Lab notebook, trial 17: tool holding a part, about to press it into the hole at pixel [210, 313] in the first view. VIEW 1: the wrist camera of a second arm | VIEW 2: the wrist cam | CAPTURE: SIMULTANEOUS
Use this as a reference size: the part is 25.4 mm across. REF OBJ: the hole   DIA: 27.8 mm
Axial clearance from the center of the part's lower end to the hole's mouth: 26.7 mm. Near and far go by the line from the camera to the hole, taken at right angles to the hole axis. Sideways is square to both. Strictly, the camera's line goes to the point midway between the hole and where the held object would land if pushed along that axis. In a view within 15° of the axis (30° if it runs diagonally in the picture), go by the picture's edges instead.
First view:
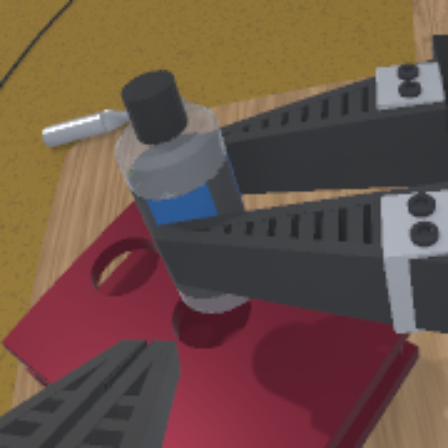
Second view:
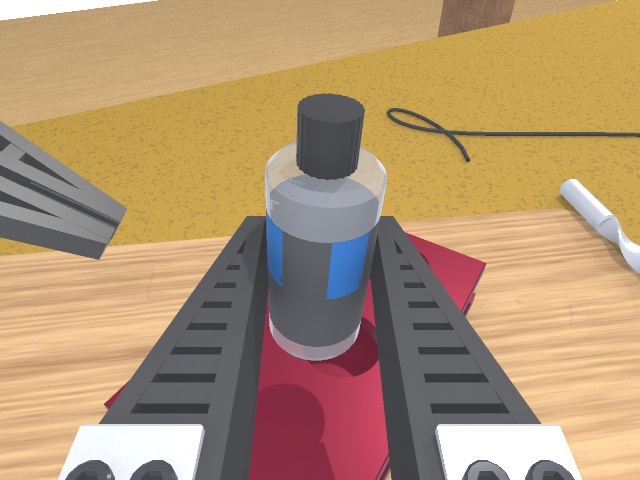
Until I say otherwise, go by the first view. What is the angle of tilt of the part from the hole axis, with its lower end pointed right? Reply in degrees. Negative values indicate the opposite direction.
-1

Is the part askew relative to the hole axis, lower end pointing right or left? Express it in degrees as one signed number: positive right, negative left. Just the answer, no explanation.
-1

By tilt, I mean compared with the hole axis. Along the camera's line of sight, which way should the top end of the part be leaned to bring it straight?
Toward the camera

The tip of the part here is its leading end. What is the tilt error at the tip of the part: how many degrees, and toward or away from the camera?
3° toward the camera

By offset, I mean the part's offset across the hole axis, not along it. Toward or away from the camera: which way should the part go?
Away from the camera

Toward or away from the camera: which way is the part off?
Toward the camera
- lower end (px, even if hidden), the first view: (223, 282)
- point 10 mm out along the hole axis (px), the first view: (201, 294)
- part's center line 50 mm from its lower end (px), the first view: (167, 141)
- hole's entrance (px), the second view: (341, 342)
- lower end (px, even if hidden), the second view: (314, 326)
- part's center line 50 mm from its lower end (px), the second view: (325, 178)
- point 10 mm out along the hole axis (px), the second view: (342, 324)
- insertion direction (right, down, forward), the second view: [0.00, 0.75, 0.66]
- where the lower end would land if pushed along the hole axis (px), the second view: (315, 376)
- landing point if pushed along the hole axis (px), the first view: (247, 334)

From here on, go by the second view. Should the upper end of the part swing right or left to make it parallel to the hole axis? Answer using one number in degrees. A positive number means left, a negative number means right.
3

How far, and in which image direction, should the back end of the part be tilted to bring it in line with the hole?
3° to the left
